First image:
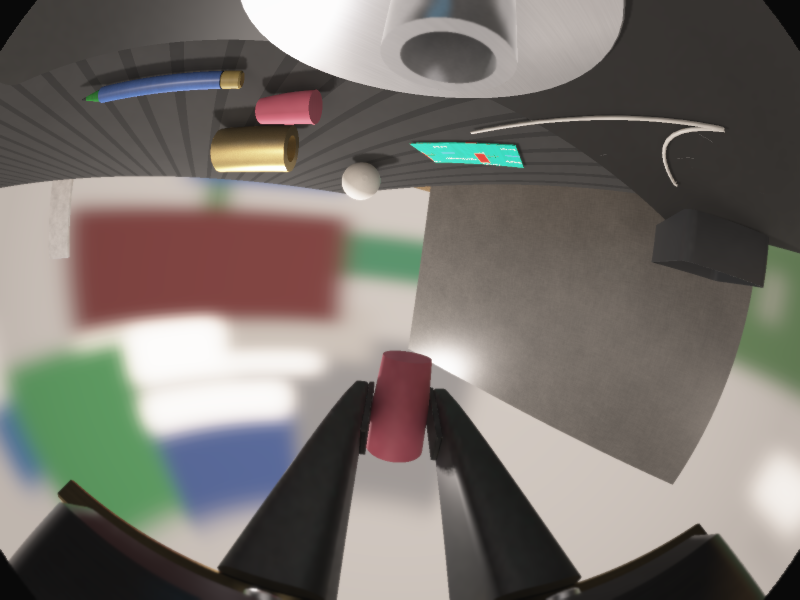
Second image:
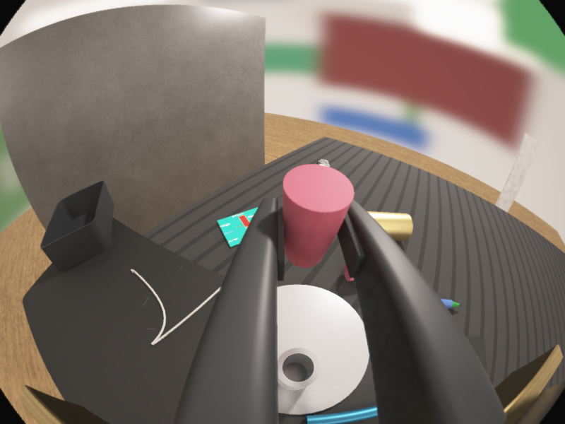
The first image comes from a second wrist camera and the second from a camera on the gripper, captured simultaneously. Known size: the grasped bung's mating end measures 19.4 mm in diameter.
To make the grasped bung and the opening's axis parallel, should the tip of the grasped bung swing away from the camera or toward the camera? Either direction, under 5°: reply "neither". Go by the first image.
toward
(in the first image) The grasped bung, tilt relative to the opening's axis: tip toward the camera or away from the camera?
away
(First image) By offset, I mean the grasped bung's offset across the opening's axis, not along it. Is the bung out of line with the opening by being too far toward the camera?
No
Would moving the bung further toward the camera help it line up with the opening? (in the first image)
Yes
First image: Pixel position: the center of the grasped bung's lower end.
(407, 356)
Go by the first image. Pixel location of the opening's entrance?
(448, 60)
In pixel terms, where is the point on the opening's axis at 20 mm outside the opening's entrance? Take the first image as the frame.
(438, 142)
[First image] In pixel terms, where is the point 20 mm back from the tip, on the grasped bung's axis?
(399, 411)
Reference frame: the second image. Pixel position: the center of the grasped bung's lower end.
(304, 250)
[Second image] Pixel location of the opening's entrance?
(298, 367)
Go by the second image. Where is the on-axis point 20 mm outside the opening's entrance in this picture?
(301, 362)
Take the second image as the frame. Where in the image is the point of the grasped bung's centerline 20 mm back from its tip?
(311, 218)
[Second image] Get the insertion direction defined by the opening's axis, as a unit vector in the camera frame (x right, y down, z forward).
[-0.03, 0.79, 0.62]
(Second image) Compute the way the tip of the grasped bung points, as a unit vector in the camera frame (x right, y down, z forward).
[-0.04, 0.67, 0.75]
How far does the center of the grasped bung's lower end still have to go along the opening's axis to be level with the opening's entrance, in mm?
77.5 mm
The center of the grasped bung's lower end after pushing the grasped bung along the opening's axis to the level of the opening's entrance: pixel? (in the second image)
(292, 321)
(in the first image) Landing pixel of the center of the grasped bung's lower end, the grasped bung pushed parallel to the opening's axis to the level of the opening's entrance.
(439, 119)
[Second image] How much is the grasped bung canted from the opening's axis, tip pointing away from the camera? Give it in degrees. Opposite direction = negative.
10
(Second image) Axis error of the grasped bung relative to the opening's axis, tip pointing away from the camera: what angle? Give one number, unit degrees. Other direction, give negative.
10
